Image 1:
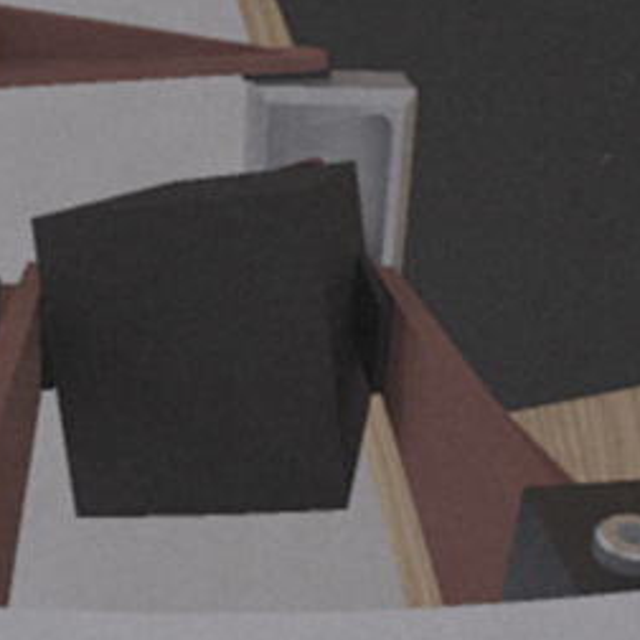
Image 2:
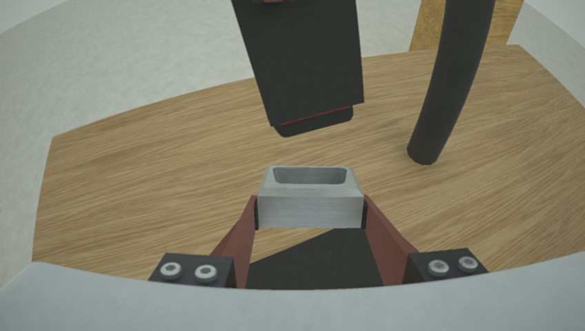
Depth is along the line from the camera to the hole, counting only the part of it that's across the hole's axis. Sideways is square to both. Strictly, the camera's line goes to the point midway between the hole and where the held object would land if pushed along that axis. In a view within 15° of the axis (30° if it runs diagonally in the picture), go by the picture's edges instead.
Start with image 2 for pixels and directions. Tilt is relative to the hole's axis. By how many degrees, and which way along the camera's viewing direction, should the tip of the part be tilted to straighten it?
16.9° toward the camera
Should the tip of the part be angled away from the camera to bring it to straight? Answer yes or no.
no
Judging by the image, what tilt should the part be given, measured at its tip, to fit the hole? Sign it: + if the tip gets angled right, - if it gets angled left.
-10.5°
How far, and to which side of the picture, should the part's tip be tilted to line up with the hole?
10.5° to the left
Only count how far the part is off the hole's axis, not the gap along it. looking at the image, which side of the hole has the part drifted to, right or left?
right
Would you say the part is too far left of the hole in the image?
No
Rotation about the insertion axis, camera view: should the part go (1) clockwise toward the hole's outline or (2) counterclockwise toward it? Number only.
1
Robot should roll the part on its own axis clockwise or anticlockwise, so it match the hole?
clockwise
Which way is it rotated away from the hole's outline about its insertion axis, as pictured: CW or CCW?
CCW
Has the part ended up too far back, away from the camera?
No
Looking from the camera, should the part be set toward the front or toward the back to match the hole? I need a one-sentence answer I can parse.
It should be set toward the back.
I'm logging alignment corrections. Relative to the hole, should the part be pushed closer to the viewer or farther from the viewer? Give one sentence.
It should be pushed farther from the viewer.
